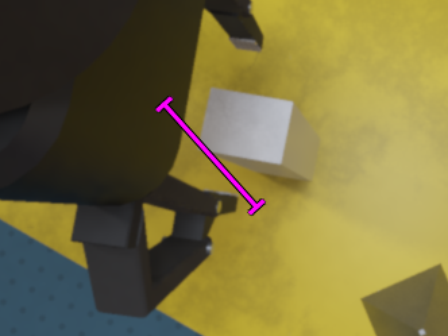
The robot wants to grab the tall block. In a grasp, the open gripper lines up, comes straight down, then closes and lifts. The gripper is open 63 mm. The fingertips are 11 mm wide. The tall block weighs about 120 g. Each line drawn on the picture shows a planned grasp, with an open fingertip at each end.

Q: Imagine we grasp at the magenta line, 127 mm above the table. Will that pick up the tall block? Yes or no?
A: No
